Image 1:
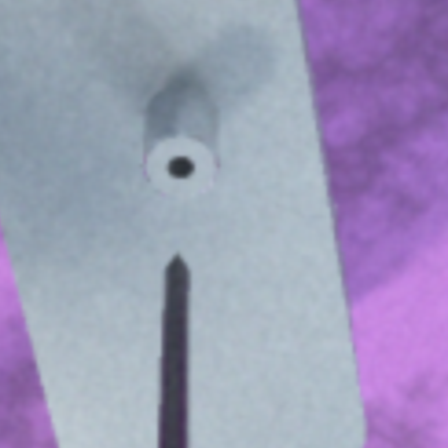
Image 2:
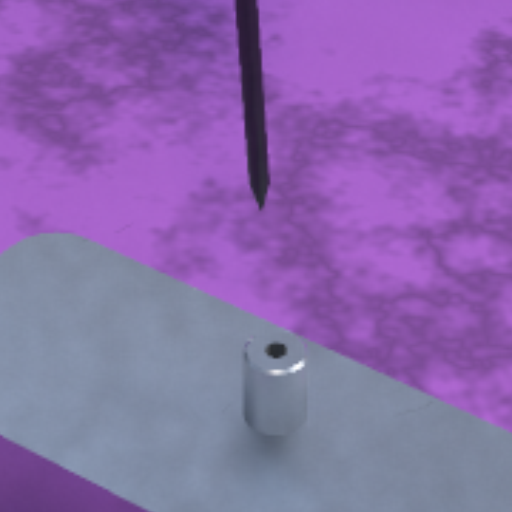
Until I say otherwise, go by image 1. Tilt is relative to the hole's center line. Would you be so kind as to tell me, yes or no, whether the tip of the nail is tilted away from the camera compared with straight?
Yes
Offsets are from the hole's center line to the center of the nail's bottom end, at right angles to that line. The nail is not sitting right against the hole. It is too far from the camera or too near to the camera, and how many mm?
Too near to the camera, by 2.6 mm.
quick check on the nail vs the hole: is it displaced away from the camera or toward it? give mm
toward the camera, 2.6 mm
